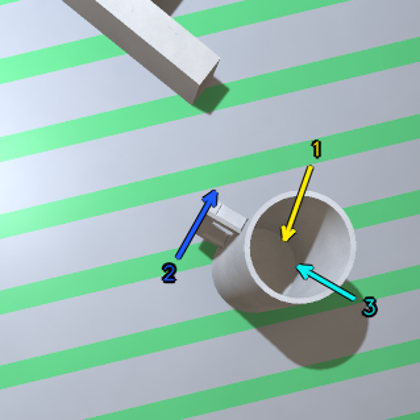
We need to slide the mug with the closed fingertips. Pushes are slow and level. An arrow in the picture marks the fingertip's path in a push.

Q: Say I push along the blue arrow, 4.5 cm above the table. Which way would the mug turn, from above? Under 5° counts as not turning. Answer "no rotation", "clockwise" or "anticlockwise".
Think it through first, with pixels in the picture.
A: The push goes from (178, 257) to (214, 193).
In the picture, it goes mostly up.
The center of mass is at (264, 257). Projected to the push's height, it's at (270, 253).
The push's line passes left of the center of mass.
Pushing up, left of the center of mass, turns it clockwise.
Answer: clockwise
